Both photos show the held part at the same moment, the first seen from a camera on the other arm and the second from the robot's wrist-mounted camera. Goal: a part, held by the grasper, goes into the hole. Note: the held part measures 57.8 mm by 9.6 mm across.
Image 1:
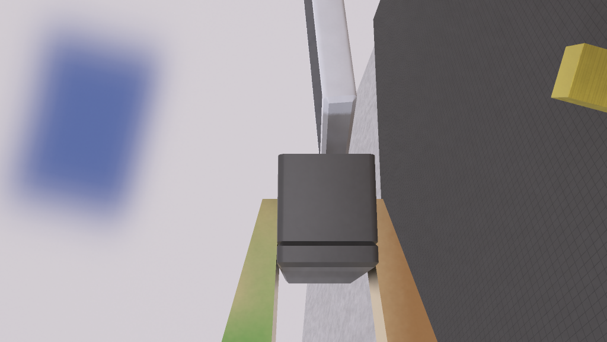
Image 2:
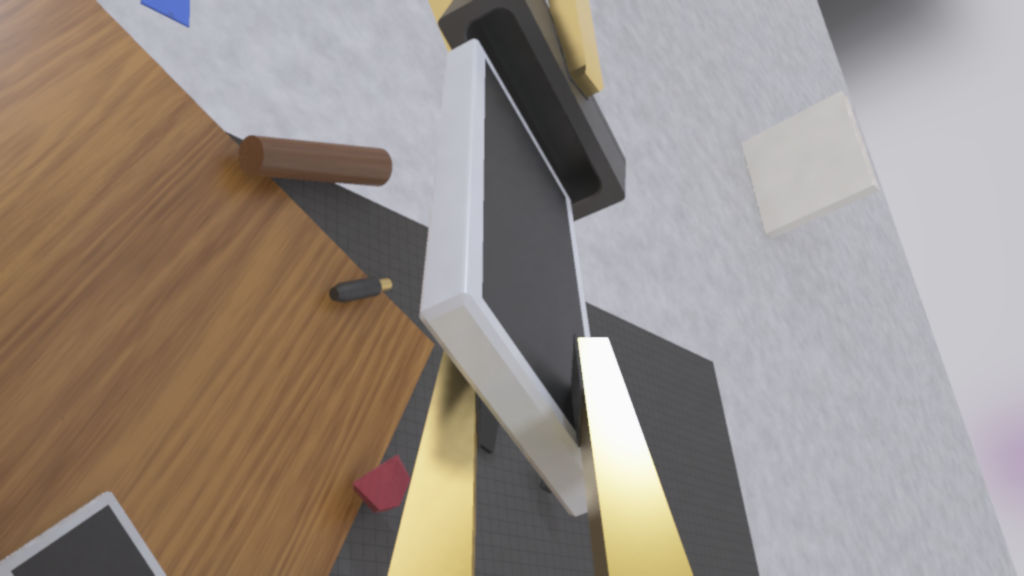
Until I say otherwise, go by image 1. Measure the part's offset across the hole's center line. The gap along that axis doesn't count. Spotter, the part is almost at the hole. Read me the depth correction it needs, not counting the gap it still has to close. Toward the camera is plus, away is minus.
-2.0 mm
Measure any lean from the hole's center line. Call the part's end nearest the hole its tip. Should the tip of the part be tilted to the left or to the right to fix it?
The tip should be tilted to the left.
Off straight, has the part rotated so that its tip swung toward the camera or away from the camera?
Toward the camera
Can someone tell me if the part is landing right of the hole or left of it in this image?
It's landing right of it.
